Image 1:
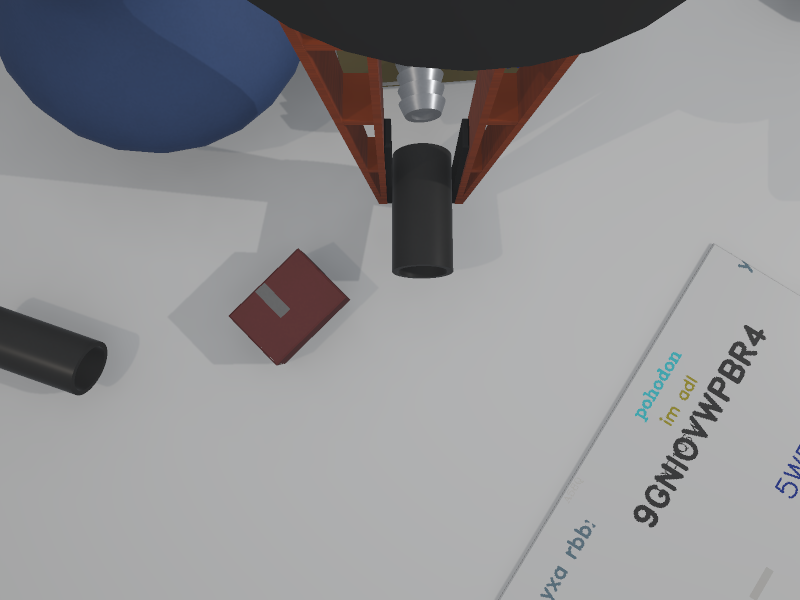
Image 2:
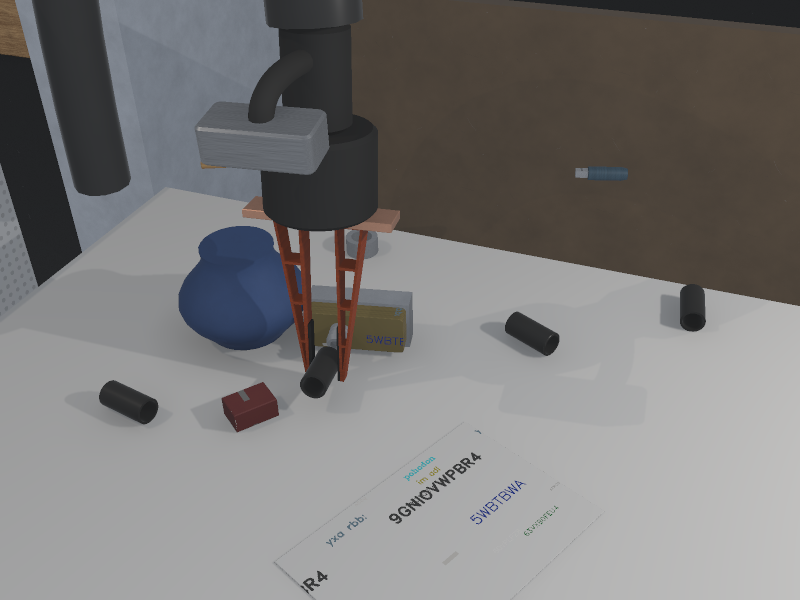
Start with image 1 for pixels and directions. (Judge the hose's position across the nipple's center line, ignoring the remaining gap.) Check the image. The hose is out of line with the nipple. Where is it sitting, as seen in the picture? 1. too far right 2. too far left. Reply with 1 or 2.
2

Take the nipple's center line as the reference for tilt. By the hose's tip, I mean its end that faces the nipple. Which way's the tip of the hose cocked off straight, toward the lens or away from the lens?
Away

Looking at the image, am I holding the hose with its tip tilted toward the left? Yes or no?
No

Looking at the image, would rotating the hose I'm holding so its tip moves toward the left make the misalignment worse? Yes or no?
No

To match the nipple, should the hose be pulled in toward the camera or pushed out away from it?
Pulled in

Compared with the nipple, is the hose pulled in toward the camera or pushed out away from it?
Pushed out
